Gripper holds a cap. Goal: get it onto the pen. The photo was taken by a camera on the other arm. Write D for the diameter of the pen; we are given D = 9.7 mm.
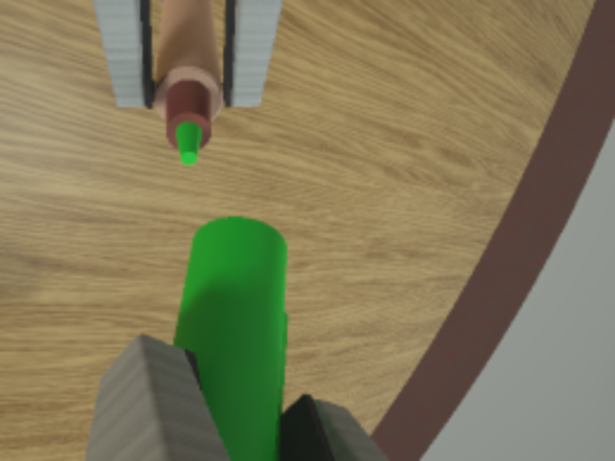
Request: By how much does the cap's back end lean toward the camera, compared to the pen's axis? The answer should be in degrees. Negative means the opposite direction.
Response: -8.9
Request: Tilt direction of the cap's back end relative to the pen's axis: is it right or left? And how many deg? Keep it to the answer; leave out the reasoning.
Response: 9.5° left
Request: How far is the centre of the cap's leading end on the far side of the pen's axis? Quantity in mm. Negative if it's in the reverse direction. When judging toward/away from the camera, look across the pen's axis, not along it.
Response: -2.9
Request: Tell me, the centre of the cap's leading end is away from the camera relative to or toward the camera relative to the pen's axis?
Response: toward
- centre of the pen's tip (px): [188, 158]
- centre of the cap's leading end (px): [239, 246]
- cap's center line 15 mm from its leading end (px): [228, 339]
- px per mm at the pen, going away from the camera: 4.7
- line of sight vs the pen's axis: 33.6°
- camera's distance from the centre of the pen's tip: 10.9 cm
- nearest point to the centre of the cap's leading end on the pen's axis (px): [190, 264]
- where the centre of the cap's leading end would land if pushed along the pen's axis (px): [228, 142]
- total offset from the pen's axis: 7.6 mm
